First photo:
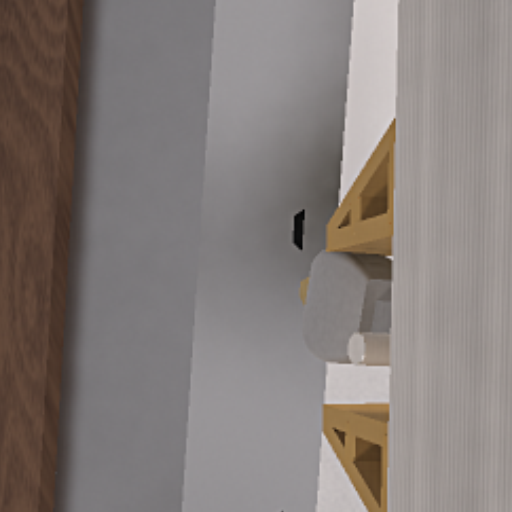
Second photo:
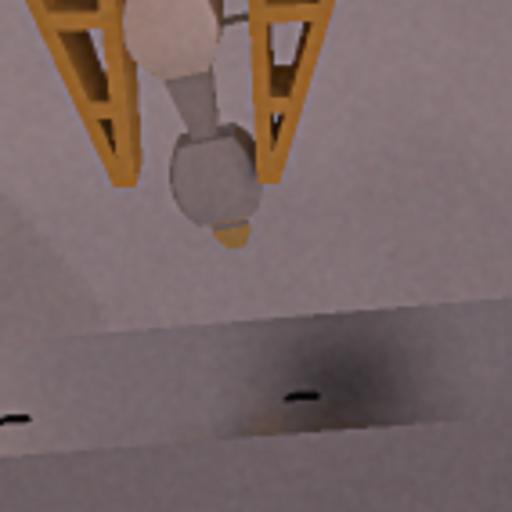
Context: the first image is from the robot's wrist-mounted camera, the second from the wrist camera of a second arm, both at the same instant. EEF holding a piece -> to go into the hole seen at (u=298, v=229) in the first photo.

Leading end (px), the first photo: (302, 288)
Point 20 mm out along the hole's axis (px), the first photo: (406, 234)
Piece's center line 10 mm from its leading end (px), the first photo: (345, 304)
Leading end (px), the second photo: (237, 247)
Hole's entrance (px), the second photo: (302, 395)
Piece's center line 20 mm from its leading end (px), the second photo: (200, 115)
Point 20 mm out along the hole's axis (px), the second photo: (285, 290)
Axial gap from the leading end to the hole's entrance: 17 mm
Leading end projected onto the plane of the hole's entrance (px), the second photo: (252, 333)
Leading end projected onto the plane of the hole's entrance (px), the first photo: (215, 279)
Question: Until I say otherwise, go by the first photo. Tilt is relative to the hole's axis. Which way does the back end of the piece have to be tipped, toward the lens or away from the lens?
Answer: Away from the lens
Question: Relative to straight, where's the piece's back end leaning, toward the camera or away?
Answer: It's leaning toward the camera.
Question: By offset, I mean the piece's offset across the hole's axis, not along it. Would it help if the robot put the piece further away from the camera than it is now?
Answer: Yes
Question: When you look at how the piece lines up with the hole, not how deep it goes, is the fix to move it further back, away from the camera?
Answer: Yes
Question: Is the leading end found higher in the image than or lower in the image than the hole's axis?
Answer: Lower
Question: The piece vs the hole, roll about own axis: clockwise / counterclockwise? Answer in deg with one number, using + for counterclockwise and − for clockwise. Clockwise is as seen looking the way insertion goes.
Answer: -1
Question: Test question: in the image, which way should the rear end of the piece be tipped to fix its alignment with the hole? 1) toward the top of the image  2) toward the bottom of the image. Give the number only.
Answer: 1
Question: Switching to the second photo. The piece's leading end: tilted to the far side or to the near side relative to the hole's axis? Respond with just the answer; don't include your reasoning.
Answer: Near side
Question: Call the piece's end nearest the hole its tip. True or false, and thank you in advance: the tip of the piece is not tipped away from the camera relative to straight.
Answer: True
